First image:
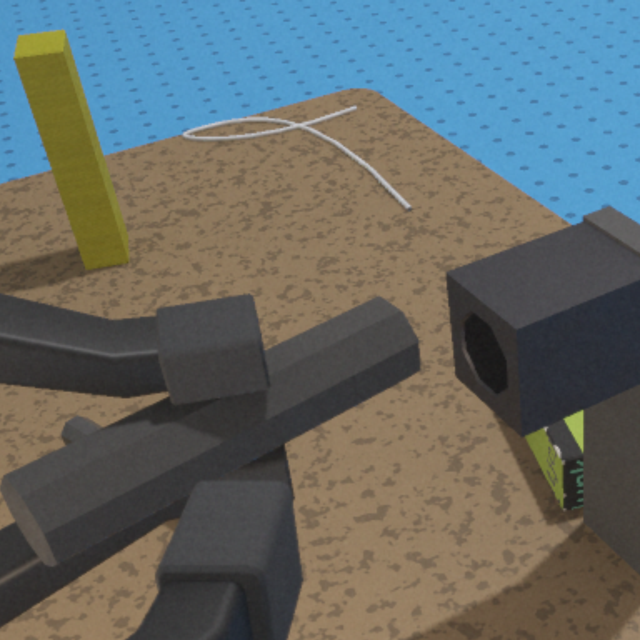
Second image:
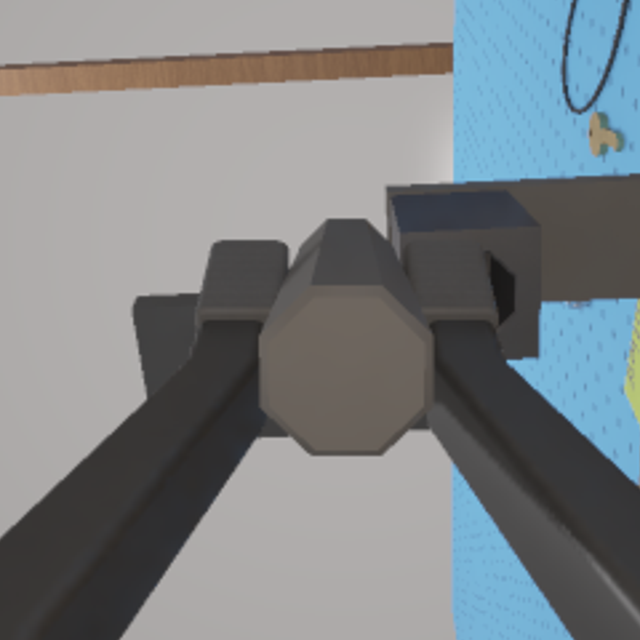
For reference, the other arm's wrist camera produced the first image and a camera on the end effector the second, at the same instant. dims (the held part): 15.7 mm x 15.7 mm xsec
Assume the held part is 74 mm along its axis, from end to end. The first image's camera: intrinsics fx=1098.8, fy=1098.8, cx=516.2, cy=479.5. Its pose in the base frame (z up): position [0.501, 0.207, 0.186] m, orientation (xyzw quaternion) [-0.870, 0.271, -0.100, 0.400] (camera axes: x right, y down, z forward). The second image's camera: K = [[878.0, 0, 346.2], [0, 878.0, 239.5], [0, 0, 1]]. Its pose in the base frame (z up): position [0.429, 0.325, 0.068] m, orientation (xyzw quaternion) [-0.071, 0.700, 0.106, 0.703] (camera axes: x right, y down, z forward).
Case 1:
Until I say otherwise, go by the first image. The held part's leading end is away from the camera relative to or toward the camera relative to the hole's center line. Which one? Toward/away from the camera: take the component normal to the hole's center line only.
toward
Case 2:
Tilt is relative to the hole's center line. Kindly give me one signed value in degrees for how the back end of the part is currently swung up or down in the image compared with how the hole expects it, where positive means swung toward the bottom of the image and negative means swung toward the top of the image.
+5.1°
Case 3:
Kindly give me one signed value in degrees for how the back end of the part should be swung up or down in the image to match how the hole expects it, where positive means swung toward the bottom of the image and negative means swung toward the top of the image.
-5.1°
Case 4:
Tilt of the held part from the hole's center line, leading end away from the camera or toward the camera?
away
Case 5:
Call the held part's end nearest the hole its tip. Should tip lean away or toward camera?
toward
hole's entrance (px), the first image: [483, 355]
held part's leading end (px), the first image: [397, 336]
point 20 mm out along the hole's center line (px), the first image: [405, 387]
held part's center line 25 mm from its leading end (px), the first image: [285, 392]
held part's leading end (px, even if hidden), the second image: [346, 263]
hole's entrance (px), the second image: [471, 296]
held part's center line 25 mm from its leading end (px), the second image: [346, 286]
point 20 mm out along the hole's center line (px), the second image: [486, 330]
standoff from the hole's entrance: 0.0279 m
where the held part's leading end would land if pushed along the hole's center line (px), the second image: [346, 226]
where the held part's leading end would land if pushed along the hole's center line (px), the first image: [519, 288]
